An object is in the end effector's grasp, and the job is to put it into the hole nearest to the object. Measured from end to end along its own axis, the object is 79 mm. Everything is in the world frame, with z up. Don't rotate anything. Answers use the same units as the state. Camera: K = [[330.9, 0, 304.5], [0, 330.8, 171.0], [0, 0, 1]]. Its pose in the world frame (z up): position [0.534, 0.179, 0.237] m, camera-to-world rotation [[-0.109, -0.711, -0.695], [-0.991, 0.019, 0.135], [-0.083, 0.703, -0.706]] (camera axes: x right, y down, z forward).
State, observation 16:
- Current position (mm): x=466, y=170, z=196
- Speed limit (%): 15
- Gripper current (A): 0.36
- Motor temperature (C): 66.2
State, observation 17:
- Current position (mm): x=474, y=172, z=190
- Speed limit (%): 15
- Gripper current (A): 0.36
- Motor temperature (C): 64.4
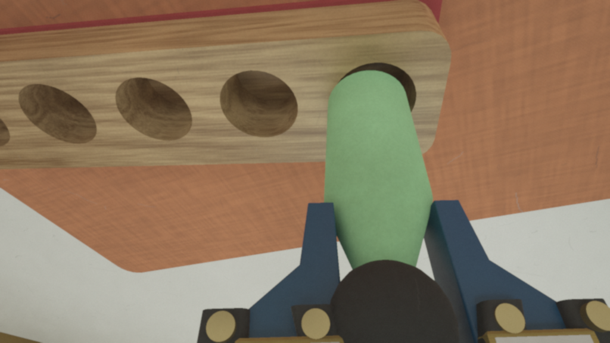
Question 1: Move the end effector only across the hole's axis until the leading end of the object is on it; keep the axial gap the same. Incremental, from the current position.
x=1, y=-2, z=0
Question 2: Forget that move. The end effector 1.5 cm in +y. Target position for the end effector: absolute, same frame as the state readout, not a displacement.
x=474, y=187, z=190
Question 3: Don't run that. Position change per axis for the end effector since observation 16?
x=8, y=2, z=-6
